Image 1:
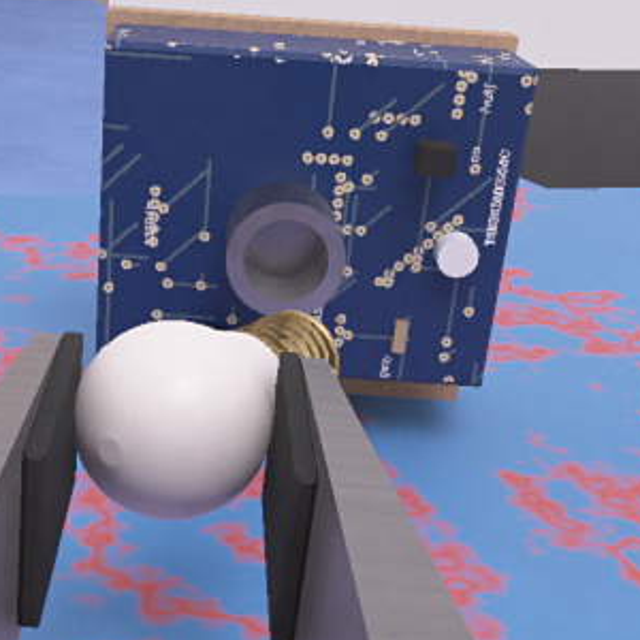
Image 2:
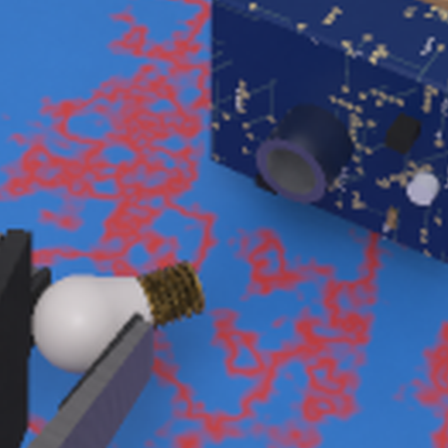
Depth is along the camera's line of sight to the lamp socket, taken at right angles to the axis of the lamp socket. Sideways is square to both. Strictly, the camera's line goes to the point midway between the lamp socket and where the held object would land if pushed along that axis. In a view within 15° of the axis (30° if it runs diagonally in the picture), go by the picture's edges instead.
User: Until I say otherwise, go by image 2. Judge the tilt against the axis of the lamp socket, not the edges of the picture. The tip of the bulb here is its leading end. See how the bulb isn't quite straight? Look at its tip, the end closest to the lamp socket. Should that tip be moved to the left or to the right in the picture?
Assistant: Left

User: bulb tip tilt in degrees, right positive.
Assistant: 31

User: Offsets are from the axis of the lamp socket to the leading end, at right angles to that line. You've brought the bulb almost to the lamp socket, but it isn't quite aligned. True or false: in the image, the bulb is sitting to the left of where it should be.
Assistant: True

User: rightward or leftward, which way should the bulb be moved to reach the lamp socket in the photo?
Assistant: rightward

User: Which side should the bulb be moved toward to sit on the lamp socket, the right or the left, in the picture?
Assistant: right
